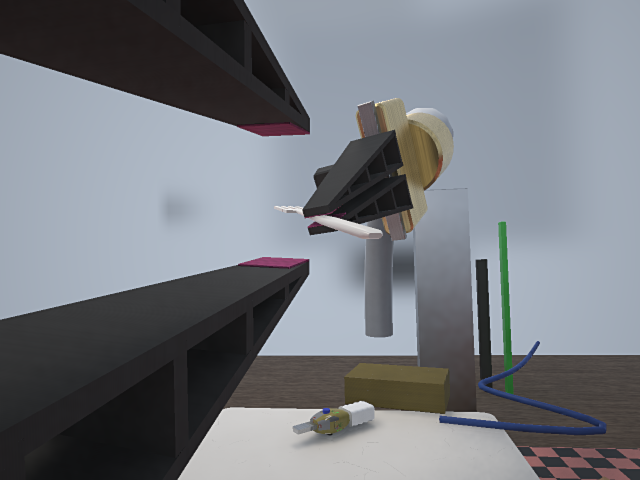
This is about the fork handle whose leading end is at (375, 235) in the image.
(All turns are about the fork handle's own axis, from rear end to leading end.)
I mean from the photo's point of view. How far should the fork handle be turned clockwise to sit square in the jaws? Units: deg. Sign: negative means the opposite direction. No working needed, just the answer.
-19

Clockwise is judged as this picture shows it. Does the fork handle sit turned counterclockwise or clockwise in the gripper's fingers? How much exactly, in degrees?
clockwise, 19°

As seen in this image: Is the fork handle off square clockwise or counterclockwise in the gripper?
clockwise
